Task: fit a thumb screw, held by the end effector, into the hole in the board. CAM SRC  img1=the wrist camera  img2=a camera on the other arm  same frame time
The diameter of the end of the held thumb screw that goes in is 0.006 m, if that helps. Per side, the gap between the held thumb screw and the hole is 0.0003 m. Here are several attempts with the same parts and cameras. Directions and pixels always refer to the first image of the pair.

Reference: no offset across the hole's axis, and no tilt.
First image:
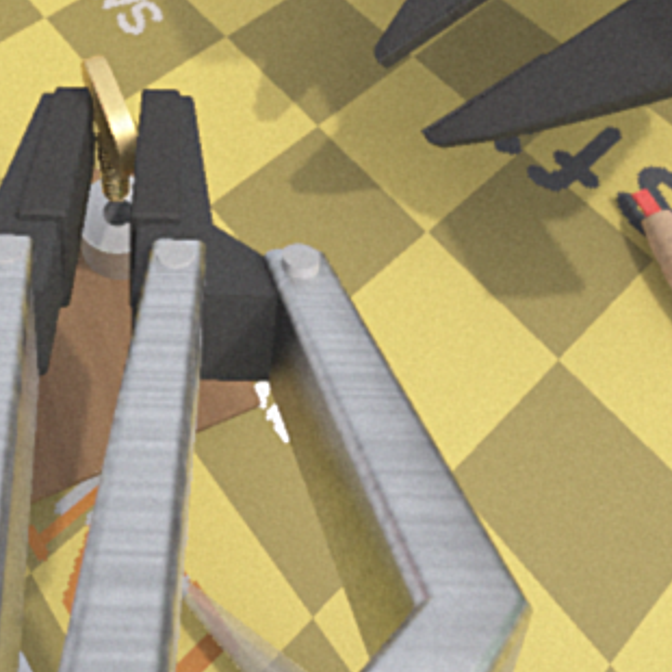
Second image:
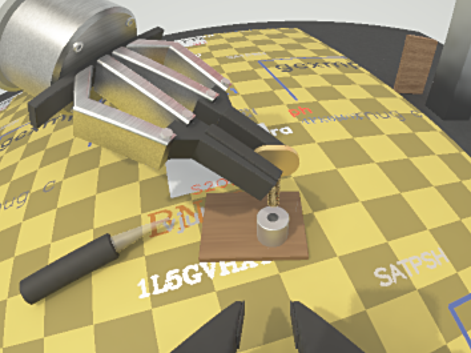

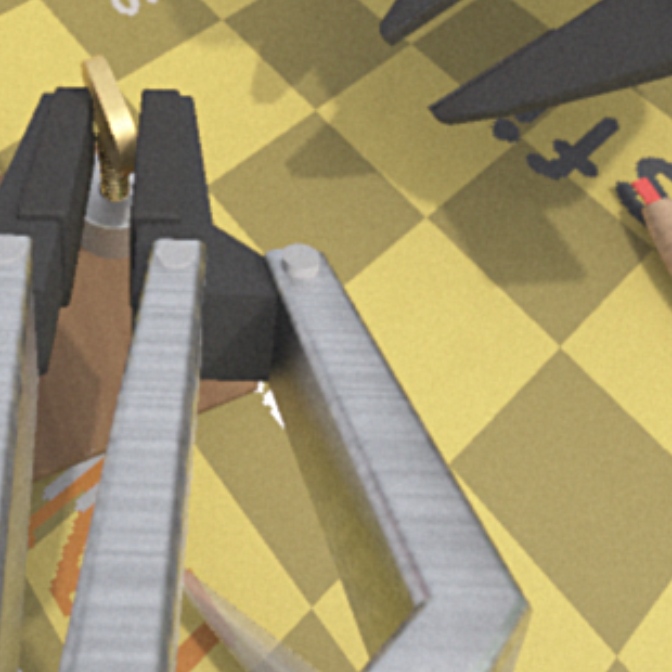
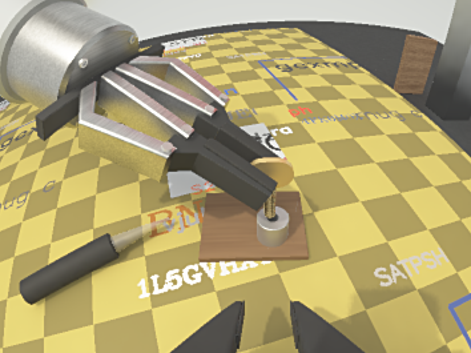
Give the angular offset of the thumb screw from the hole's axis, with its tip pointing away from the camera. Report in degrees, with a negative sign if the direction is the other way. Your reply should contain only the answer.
1
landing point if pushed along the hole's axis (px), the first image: (116, 194)

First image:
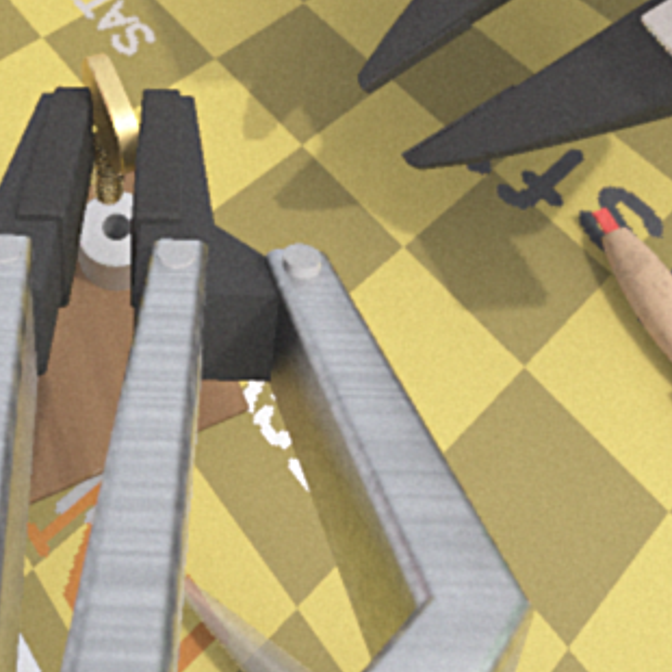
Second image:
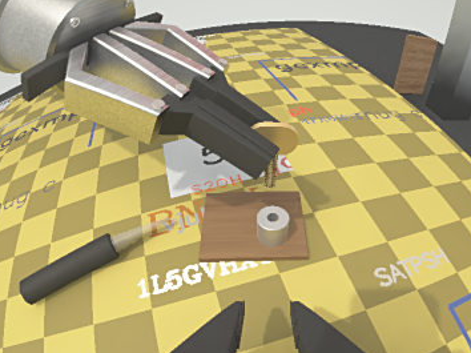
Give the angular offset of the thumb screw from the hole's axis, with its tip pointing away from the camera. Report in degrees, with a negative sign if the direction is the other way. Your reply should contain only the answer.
-2
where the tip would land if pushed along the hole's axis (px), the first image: (109, 238)

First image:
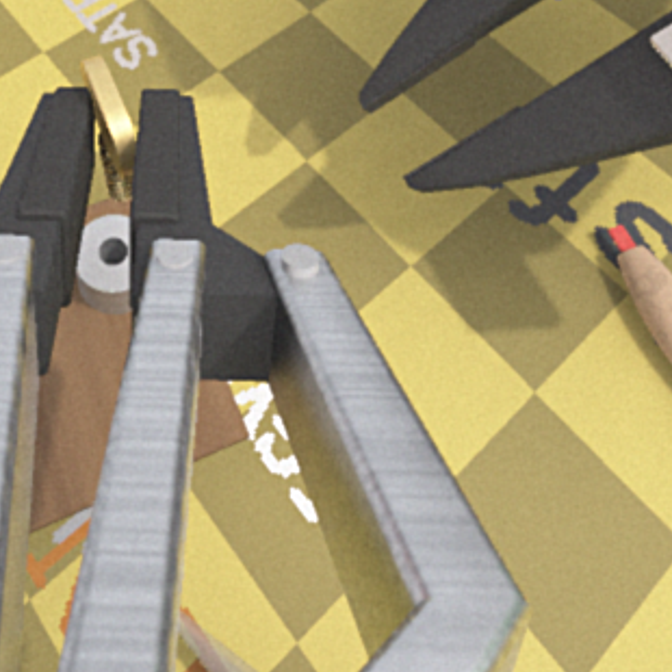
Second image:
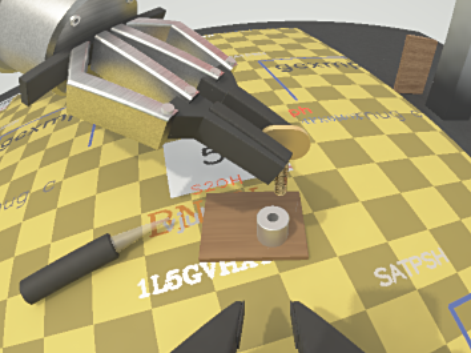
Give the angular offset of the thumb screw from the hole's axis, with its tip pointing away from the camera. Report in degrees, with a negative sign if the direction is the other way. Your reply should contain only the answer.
0
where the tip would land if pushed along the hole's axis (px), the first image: (125, 234)

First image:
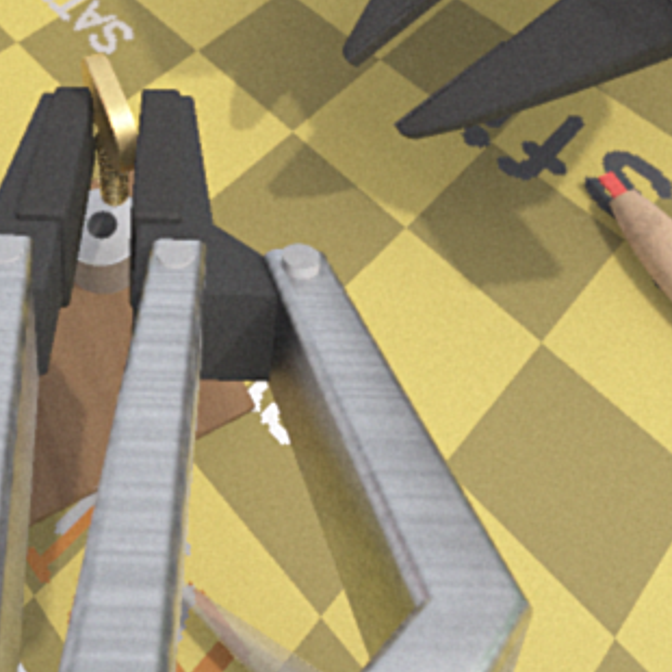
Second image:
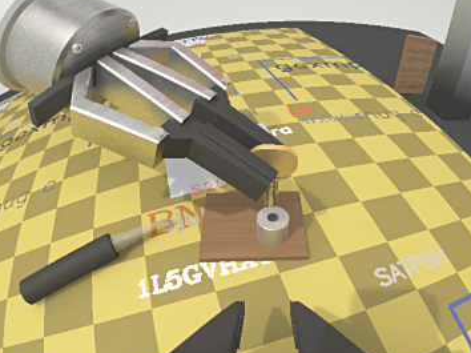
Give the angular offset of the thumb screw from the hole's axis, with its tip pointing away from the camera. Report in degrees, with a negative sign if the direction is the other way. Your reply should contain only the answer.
-1
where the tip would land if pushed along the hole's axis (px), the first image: (117, 224)

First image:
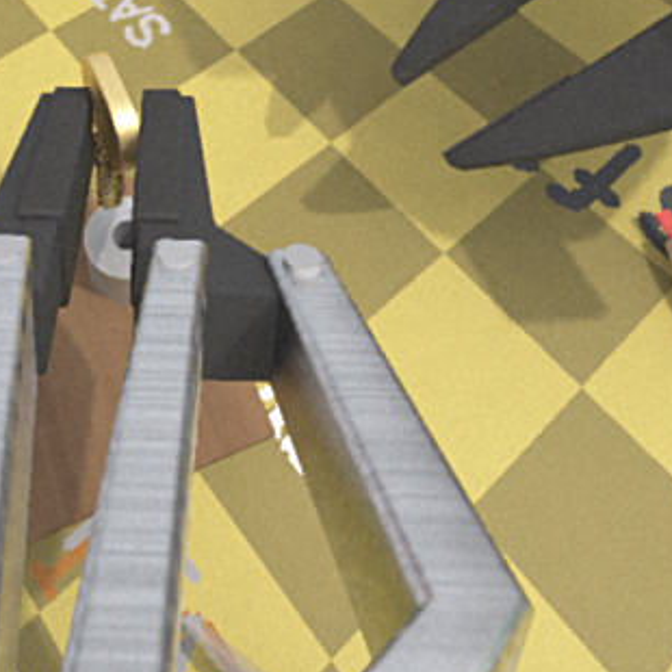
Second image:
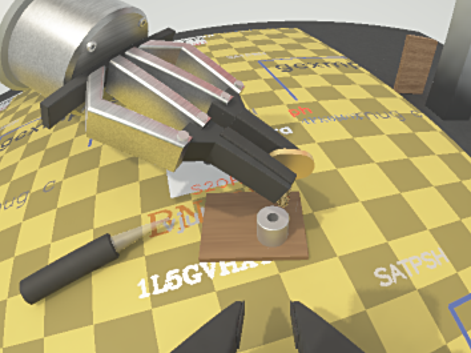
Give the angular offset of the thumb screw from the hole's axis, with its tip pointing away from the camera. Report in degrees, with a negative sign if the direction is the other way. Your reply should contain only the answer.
-5
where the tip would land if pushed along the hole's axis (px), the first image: (111, 217)
